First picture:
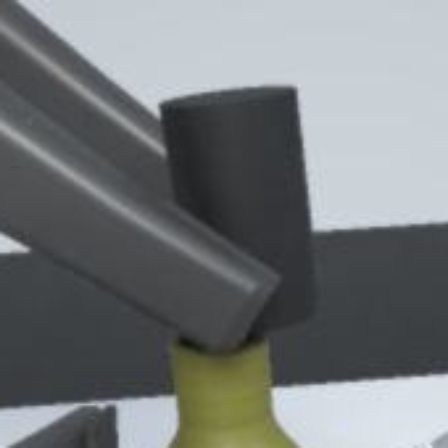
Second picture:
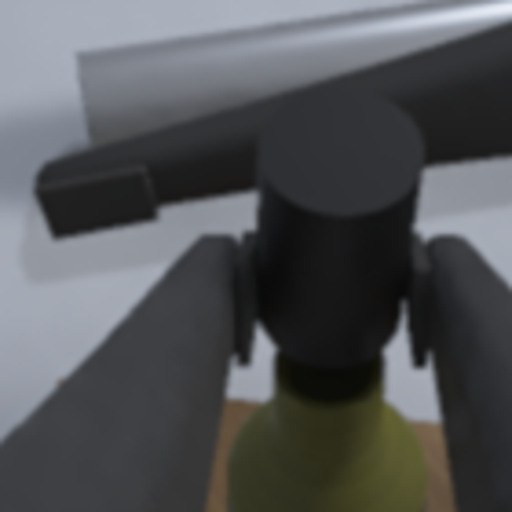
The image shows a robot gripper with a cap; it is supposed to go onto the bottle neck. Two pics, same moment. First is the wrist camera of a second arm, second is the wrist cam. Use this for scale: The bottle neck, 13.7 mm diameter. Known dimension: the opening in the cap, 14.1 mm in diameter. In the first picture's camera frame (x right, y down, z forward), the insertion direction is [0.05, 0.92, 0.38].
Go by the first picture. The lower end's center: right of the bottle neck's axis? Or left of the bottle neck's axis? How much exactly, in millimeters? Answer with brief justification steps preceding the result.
Lower end at (257, 313), bottle neck at (218, 337)
Gap along the axis ≈ 3.4 mm
Pushed straight on, it lands at (259, 337)
Its miss has a component of 41.2 px right
Scale that way ≈ 7.21 px/mm
Offset = 41.2 / 7.21 = 5.7 mm
Answer: Right, 5.7 mm
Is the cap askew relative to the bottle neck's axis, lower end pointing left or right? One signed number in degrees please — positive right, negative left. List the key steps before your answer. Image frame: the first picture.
Lower end at (257, 313)
20 mm back along its center line: (237, 166)
If it were straight, that would be at (245, 165)
The difference has a component of 8.4 px left
At about 7.72 px/mm, that's 8.4 / 7.72 = 1.1 mm
Its upper end leans asin(1.1 / 20) = 3° that way, so its lower end points right
Answer: +3
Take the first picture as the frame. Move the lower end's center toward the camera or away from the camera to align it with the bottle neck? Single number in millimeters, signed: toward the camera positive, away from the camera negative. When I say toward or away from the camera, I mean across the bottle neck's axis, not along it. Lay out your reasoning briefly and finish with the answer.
The first picture: lower end at (257, 313), bottle neck at (218, 337)
The second picture: lower end at (329, 307), bottle neck at (329, 364)
Let g be the gap along the axis, d the offset away from the first picture's camera, and s the offset to the right in the first picture
s ≈ 5.7 mm
In the first picture it looks 2.8 mm out along the axis: 0.95 g + 0.3 d - 0.01 s = 2.8
In the second picture it looks -0.2 mm across the axis (right is positive): -0.96 d - 0.27 s = -0.2
Solving: g = 3.4 mm, d = -1.4 mm
Answer: -1.4
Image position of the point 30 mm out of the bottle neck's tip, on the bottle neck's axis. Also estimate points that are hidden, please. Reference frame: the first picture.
(196, 114)
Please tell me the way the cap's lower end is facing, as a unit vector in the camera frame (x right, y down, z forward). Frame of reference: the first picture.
[0.10, 0.91, 0.40]
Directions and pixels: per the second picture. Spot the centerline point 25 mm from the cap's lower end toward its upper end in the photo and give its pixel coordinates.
(339, 173)
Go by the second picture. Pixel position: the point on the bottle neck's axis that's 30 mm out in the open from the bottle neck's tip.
(333, 195)
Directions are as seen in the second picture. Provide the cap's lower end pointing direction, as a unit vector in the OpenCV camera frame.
[-0.03, 0.60, 0.80]
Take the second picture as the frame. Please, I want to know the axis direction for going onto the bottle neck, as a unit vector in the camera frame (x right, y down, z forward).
[0.00, 0.64, 0.77]
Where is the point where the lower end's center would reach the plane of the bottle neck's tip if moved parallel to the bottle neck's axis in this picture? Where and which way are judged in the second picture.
(329, 324)
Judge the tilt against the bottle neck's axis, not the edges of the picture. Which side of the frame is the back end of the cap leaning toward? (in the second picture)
Right
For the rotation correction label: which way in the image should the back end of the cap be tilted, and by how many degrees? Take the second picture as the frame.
Left, 2°
